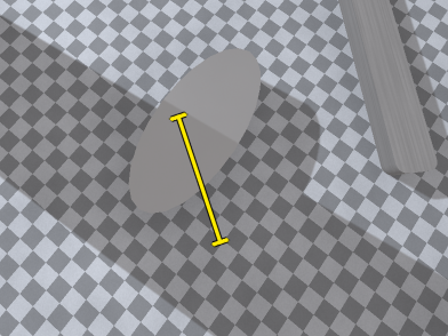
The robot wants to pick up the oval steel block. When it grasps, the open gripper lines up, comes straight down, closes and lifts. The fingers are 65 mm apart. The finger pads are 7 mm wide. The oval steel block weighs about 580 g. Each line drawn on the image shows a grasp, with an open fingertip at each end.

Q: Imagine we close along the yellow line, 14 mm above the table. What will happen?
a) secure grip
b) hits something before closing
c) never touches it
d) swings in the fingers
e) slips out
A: b
